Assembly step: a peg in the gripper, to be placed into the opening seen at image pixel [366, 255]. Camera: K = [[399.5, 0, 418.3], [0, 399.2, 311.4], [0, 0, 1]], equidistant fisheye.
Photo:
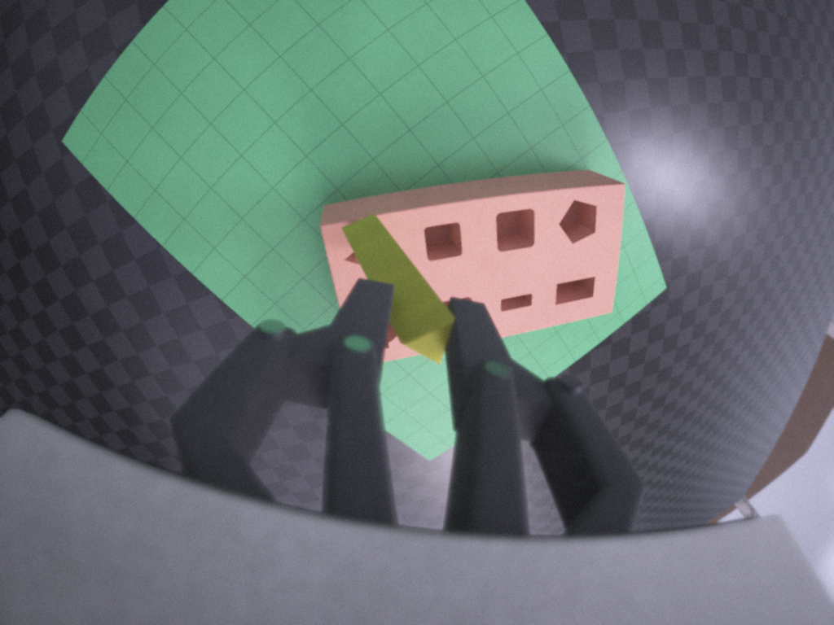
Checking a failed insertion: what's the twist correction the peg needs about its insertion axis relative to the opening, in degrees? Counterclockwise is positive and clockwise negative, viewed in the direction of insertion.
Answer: 20°
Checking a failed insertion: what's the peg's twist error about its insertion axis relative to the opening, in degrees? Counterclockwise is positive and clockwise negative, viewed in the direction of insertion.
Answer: -20°
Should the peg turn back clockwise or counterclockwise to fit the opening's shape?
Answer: counterclockwise
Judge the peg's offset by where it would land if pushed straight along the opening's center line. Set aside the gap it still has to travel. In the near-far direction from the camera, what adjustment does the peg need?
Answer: Move it farther from the camera.
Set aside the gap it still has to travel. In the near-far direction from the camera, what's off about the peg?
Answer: It's too near the camera.
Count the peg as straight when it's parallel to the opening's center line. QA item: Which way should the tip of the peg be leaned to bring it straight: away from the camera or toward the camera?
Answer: The tip should be leaned 5° away from the camera.
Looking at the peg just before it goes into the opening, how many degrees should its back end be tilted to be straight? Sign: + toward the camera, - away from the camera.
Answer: +5°
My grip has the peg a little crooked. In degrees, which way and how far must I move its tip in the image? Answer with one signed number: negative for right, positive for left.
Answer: -10°
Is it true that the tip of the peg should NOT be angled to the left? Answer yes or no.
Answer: yes
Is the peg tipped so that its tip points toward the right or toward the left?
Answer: Its tip points toward the left.
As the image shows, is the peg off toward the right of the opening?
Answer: No
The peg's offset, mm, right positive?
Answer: -0.6 mm
